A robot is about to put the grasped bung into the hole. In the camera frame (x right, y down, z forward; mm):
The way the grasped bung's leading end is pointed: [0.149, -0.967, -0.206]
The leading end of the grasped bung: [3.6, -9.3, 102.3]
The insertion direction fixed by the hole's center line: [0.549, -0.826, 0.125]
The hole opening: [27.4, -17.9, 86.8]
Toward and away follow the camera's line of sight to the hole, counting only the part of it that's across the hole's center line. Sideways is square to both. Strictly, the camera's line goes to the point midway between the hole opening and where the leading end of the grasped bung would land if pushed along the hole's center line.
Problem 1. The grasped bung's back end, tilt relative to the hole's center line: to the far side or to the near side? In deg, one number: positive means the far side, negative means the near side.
22
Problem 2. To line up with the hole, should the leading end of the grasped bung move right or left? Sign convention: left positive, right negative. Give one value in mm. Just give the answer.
-16.1
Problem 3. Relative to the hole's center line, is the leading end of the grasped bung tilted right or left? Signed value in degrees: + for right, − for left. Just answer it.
-23
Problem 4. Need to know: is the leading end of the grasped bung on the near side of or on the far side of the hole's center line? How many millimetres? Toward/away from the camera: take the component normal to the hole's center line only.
Far side, 17.0 mm
